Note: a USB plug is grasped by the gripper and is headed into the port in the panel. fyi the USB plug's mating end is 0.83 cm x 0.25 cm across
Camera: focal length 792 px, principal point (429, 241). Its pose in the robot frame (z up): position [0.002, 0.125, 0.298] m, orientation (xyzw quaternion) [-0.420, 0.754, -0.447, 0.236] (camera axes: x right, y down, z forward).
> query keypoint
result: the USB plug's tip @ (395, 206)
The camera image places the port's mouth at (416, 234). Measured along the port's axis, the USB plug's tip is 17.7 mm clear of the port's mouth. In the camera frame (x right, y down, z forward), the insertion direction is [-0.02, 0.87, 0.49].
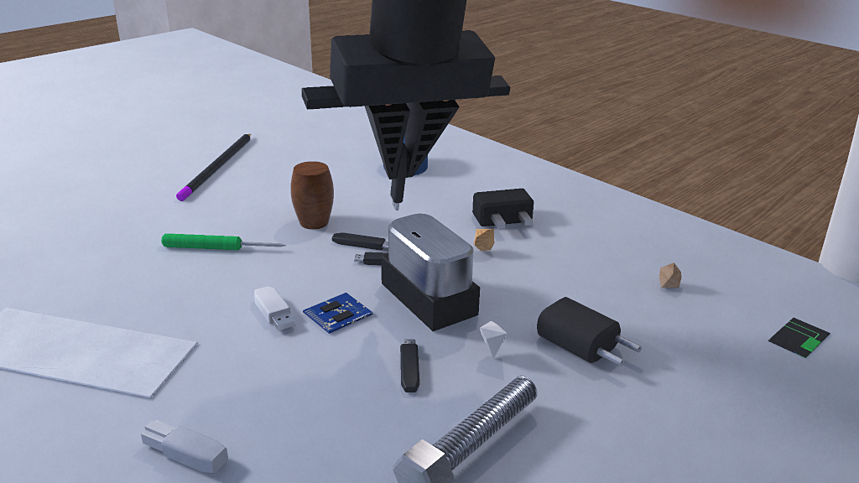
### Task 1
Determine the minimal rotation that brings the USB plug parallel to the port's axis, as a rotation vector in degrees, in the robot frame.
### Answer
[1, 12, 0]
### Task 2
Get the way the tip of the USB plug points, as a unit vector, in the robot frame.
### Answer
[0.21, -0.02, -0.98]
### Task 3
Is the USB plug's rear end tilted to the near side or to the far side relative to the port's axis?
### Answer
Near side
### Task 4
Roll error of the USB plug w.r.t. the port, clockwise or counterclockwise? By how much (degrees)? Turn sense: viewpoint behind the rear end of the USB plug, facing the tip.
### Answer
Can't tell exactly from this view: probably between 40° clockwise and 4° clockwise. A closer look or another angle would help.
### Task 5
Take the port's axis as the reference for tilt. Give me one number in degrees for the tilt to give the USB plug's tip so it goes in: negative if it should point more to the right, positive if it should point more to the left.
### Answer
-5°
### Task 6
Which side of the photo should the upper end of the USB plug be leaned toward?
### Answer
The left.
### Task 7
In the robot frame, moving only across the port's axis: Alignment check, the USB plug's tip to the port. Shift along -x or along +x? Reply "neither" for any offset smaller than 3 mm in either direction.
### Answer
-x
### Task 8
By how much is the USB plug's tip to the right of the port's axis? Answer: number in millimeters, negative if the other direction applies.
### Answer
-13.4
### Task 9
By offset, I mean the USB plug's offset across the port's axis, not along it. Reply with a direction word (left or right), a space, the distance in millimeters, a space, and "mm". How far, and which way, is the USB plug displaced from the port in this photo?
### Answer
left 13.4 mm
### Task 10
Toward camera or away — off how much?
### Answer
4.9 mm away from the camera.
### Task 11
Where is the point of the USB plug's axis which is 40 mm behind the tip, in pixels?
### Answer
(401, 155)
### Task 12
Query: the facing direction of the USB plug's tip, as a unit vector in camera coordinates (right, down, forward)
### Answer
[-0.12, 0.76, 0.64]
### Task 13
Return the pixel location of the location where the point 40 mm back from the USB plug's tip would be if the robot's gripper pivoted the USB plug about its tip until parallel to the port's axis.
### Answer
(395, 149)
